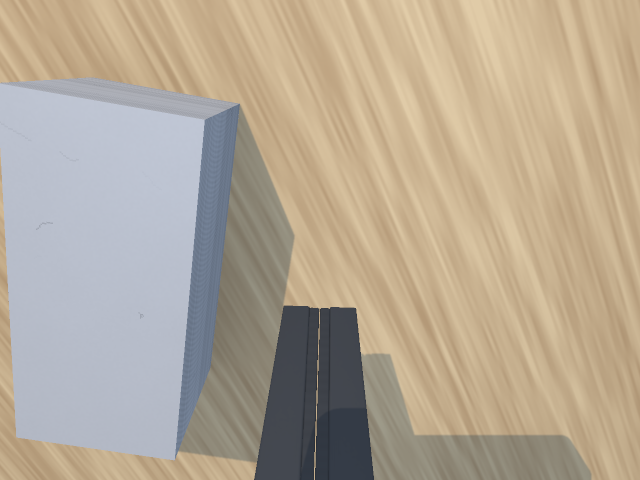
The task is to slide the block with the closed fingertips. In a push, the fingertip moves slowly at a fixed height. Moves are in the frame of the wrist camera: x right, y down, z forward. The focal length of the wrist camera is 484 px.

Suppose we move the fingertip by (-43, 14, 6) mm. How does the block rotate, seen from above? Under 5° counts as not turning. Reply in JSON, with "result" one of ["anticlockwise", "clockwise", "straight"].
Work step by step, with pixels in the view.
The push goes from (319, 327) to (142, 380).
In the view, it goes mostly left.
The center of mass is at (132, 263). Projected to the push's height, it's at (107, 289).
The push's line passes below the center of mass.
Pushing left, below the center of mass, turns it clockwise.
Answer: {"result": "clockwise"}
